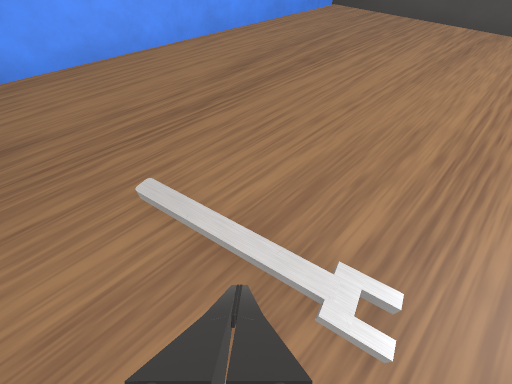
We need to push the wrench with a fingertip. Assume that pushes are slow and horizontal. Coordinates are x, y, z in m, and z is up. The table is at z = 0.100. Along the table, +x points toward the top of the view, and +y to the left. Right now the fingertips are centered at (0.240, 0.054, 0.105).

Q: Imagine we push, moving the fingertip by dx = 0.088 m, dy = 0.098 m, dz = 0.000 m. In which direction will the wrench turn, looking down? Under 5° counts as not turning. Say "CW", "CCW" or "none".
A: none

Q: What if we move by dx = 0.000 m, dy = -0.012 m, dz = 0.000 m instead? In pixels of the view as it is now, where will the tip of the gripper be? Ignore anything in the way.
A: (256, 289)

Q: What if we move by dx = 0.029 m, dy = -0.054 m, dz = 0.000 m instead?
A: (310, 251)
